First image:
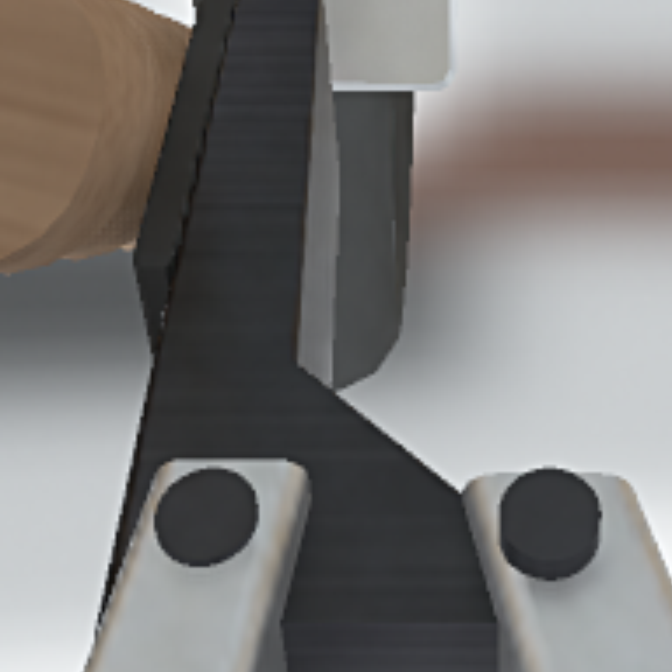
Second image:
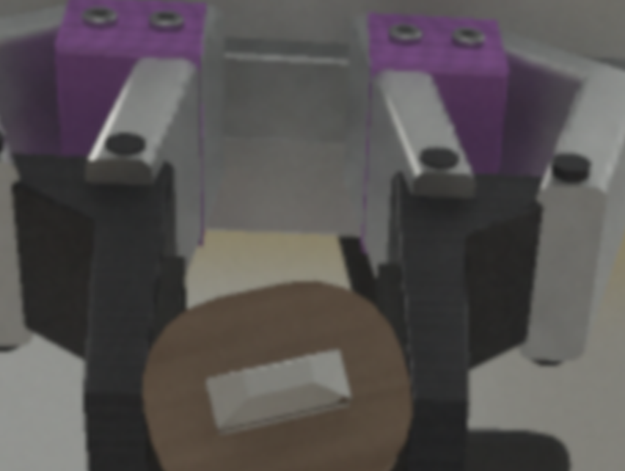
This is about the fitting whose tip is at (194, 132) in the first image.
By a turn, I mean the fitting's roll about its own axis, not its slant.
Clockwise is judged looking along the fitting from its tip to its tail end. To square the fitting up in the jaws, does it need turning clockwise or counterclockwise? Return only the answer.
clockwise
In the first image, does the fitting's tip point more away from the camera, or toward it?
away
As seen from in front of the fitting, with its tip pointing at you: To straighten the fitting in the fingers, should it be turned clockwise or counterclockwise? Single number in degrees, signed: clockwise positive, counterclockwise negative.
14
